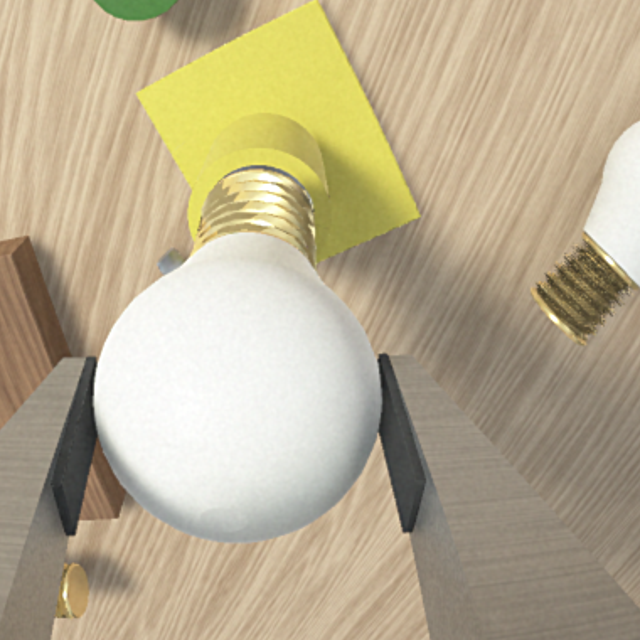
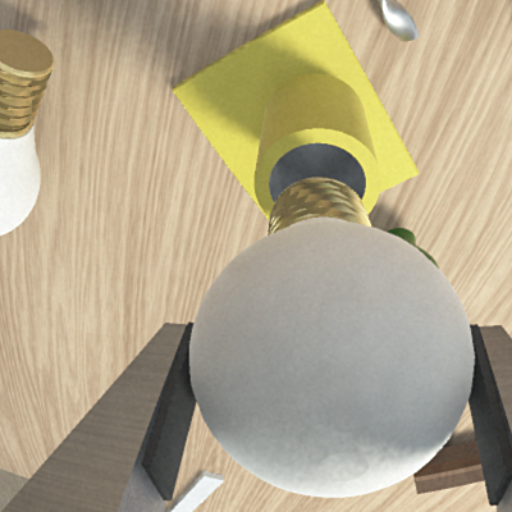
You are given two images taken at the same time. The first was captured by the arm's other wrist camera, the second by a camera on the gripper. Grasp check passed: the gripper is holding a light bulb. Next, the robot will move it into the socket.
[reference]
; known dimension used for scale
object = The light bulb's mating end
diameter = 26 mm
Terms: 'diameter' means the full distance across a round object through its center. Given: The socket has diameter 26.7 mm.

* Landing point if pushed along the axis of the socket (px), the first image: (260, 201)
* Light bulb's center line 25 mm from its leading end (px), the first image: (250, 284)
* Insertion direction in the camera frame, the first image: [0.07, -0.46, 0.88]
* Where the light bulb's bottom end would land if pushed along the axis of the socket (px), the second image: (317, 198)
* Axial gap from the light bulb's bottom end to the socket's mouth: 10.4 mm
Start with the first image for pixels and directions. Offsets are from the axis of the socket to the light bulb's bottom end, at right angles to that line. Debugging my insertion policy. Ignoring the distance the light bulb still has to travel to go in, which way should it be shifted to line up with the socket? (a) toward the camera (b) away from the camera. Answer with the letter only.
b
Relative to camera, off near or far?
Near
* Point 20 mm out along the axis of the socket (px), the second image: (319, 230)
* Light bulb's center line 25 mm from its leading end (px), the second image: (322, 269)
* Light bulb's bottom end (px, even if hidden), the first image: (258, 216)
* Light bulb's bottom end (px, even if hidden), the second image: (318, 221)
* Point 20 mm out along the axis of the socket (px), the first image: (255, 250)
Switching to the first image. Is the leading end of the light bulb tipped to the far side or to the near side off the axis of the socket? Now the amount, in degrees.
12° to the near side
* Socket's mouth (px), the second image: (317, 185)
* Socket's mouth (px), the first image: (259, 217)
